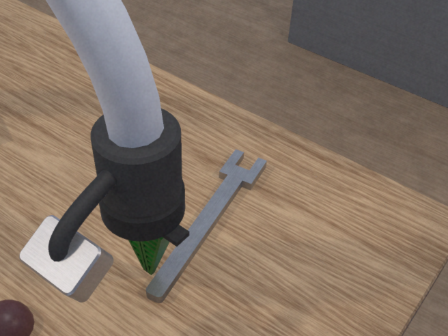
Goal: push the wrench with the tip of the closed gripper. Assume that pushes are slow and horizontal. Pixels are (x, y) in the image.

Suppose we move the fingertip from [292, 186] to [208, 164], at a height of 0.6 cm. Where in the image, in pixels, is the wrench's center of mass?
[211, 214]

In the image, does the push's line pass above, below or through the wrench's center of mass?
Above it

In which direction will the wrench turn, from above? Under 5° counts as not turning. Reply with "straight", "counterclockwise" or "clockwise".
counterclockwise
